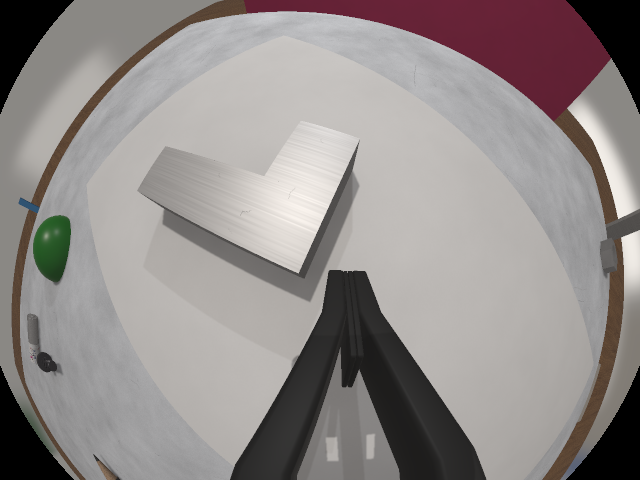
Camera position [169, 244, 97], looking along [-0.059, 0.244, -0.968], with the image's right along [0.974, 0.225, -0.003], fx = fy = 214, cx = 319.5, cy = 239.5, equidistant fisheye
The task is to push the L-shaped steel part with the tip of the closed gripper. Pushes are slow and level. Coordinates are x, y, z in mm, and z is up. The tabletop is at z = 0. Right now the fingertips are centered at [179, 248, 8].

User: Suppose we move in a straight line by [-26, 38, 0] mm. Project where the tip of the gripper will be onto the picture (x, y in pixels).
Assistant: [306, 195]

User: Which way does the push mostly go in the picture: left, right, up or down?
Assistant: up

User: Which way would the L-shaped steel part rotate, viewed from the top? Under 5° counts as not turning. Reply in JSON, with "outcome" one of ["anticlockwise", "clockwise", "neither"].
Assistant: {"outcome": "anticlockwise"}
